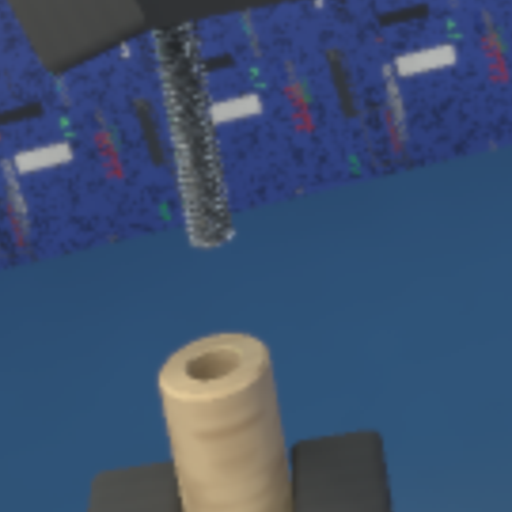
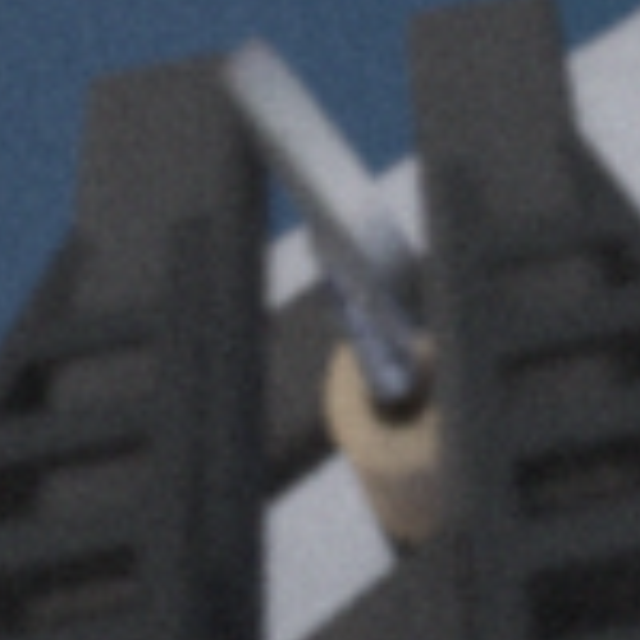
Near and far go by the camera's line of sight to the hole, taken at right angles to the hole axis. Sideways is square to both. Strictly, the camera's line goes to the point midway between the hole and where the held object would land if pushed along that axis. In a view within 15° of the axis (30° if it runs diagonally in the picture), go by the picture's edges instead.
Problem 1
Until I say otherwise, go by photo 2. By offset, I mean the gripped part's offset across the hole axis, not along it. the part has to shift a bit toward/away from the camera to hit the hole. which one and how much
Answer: away, 1.9 mm
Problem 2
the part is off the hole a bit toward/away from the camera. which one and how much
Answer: toward, 1.9 mm
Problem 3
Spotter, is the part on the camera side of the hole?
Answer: Yes
